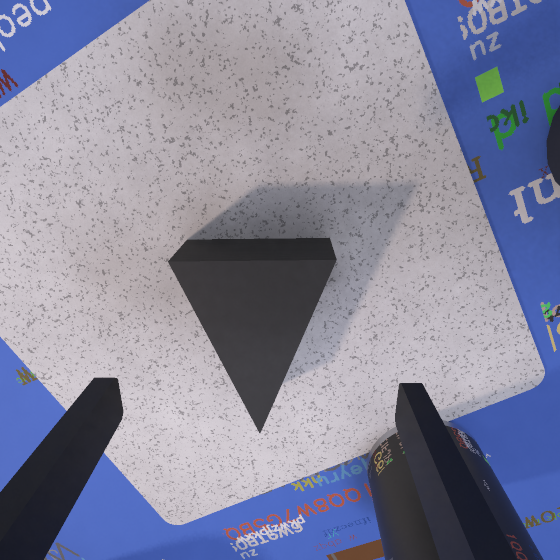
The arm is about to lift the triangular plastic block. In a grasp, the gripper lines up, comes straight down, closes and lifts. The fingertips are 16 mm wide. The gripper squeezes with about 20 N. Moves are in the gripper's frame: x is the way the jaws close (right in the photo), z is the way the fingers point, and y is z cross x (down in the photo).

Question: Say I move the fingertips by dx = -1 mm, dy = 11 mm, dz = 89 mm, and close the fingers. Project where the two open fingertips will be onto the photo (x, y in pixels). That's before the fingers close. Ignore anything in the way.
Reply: [186, 306] and [351, 308]

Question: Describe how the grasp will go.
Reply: It's held firmly, and lifts cleanly.
